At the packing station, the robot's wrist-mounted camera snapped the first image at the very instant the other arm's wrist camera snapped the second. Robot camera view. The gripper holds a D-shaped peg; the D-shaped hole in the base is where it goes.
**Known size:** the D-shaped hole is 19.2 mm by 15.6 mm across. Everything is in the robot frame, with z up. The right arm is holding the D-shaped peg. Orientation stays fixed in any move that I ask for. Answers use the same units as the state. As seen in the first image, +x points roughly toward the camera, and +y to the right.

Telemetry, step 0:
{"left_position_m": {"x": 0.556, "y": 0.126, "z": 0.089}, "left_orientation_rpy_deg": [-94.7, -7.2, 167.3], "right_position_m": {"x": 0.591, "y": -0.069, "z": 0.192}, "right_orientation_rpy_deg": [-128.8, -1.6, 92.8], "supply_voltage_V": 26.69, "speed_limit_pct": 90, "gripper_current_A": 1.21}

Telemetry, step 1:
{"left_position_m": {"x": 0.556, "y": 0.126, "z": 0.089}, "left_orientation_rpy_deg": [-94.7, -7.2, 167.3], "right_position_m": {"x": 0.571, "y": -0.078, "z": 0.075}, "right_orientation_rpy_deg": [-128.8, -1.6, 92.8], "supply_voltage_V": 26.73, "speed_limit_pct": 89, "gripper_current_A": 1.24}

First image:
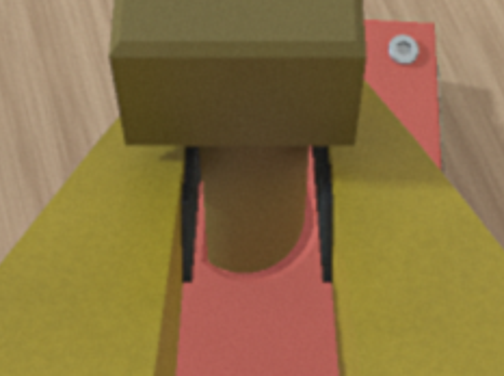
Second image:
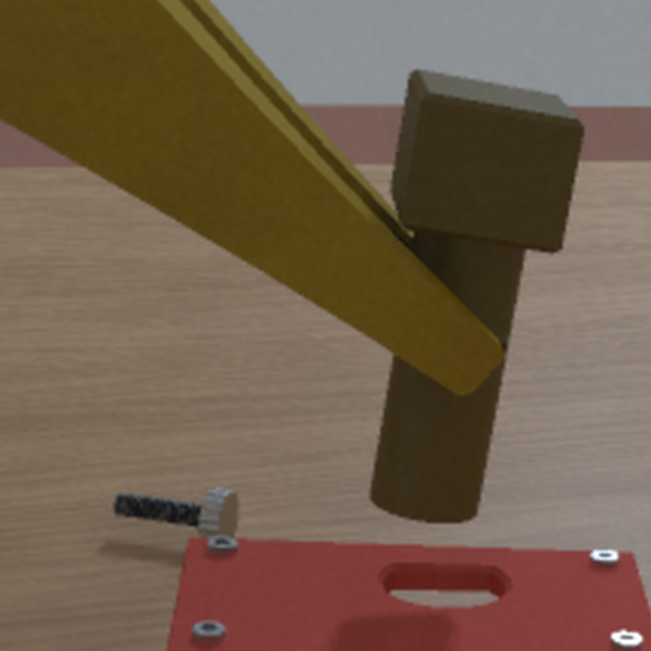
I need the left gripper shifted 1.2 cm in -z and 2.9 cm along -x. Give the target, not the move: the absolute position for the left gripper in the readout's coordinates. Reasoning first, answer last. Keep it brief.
Now at {"x": 0.556, "y": 0.126, "z": 0.089}
Move by {"x": -0.029, "y": 0.000, "z": -0.012}
x: 0.556 - 0.029 = 0.527
y: 0.126 + 0.000 = 0.126
z: 0.089 - 0.012 = 0.077
=> {"x": 0.527, "y": 0.126, "z": 0.077}

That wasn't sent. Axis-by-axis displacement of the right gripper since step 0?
{"x": -0.020, "y": -0.009, "z": -0.117}

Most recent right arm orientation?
[-128.8, -1.6, 92.8]
